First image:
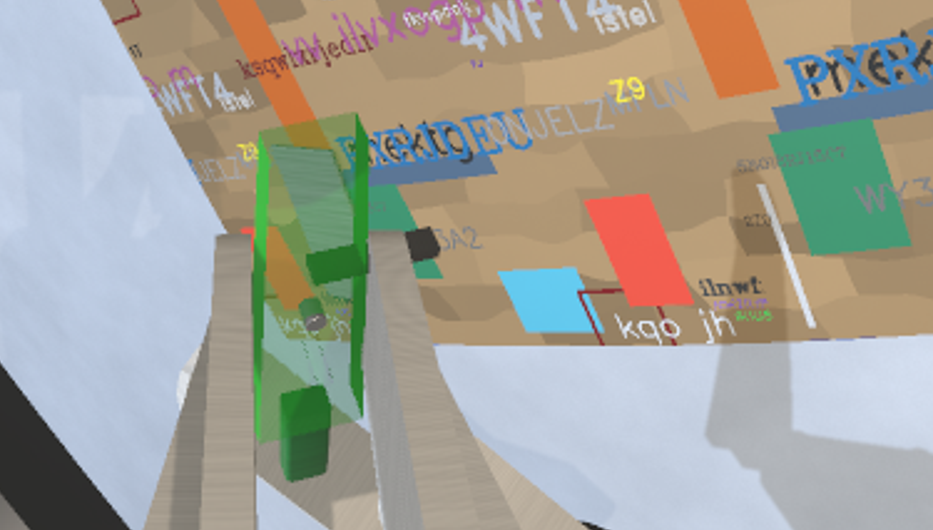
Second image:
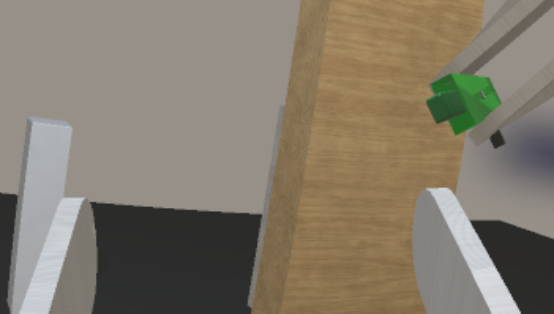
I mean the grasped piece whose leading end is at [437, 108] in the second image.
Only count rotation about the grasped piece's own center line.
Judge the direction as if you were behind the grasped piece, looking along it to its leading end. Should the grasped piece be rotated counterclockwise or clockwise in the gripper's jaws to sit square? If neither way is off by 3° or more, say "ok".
Clockwise
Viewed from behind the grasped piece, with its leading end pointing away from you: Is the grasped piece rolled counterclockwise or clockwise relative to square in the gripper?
Counterclockwise
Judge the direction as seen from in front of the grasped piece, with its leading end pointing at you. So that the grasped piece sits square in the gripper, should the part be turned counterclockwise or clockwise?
Counterclockwise
